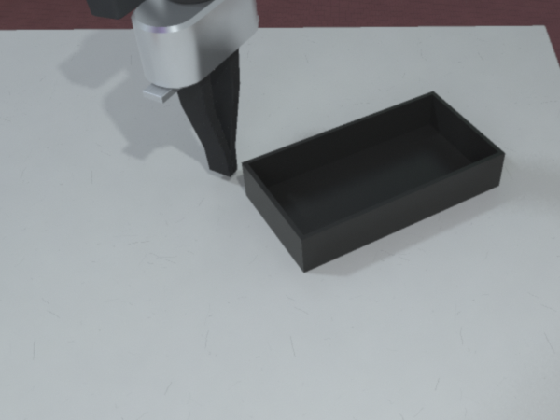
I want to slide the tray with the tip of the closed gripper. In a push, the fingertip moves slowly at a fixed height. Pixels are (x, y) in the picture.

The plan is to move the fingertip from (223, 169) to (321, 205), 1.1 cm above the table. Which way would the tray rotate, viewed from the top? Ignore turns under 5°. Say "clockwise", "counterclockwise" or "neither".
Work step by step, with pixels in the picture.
In the picture, it goes mostly right.
The center of mass is at (373, 180).
The push's line passes below the center of mass.
Pushing right, below the center of mass, turns it counterclockwise.
Answer: counterclockwise
